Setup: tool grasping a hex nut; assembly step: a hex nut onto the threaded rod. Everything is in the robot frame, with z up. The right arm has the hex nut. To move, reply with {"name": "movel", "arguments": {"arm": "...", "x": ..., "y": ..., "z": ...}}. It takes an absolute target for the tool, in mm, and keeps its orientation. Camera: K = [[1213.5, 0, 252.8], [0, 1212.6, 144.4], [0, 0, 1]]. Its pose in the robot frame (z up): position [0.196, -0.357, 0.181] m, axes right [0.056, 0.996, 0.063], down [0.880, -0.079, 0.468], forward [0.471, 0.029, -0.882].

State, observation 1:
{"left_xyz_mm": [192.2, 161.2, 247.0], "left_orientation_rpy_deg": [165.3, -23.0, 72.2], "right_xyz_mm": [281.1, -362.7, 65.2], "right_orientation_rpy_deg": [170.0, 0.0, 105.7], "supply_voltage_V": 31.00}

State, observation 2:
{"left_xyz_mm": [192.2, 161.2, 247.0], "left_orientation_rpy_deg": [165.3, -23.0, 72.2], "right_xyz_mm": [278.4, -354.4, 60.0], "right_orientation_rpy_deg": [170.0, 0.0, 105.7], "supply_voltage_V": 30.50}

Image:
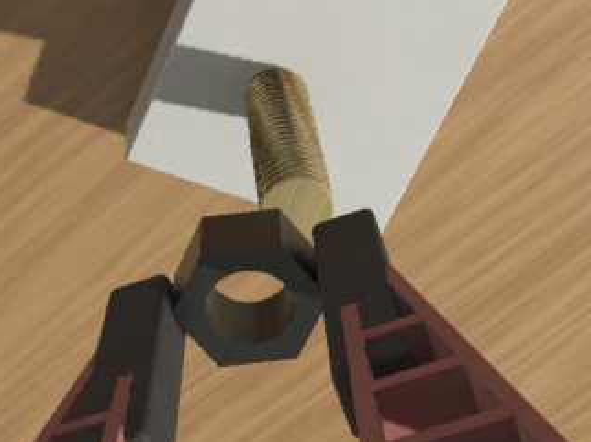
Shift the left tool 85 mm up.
{"name": "movel", "arguments": {"arm": "left", "x": 192.2, "y": 161.2, "z": 332.0}}
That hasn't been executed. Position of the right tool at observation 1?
[281.1, -362.7, 65.2]
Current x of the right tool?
278.4 mm
